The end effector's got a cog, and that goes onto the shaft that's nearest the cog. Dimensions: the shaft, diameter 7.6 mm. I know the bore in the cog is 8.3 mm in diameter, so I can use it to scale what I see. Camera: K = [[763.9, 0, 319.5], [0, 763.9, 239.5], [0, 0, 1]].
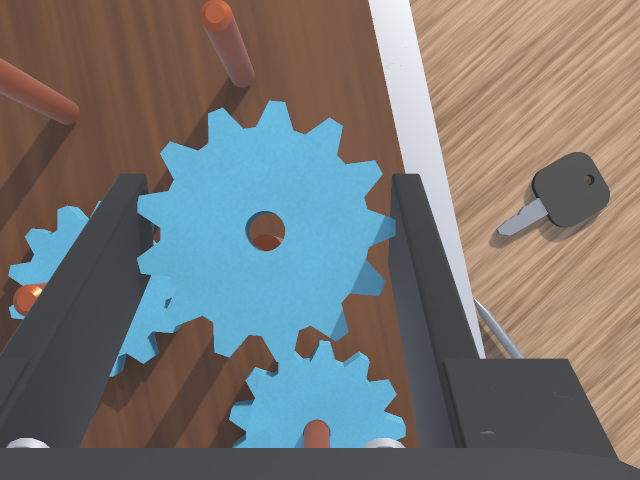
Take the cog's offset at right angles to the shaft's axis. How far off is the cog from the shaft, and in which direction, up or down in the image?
4.0 mm up

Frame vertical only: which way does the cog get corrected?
Toward the bottom

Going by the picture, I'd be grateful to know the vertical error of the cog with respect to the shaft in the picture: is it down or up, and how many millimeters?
Up, 4.0 mm

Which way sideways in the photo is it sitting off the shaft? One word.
right

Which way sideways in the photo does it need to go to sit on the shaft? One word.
left
